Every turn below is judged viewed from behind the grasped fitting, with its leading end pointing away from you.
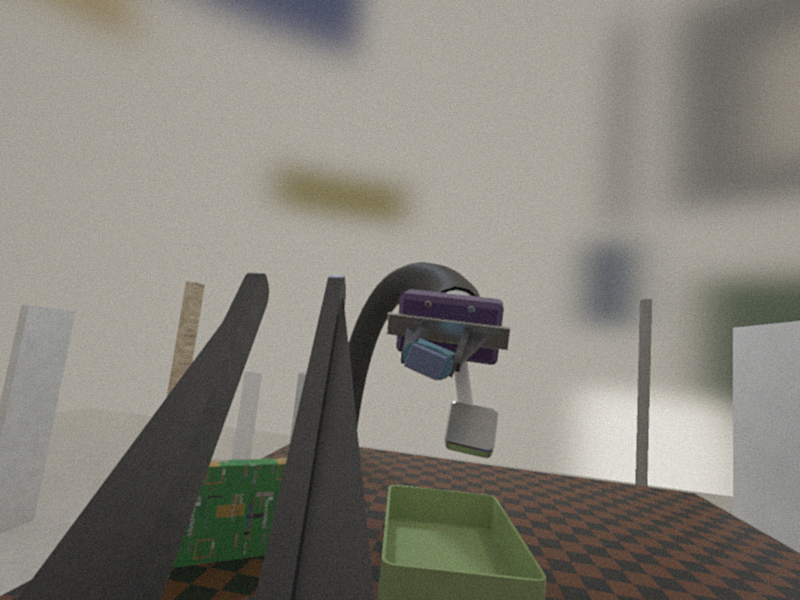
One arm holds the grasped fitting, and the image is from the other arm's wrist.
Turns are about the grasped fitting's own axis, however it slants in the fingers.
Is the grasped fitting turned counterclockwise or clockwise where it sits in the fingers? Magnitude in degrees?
counterclockwise, 15.2°
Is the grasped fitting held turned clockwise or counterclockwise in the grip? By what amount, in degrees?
counterclockwise, 15.2°
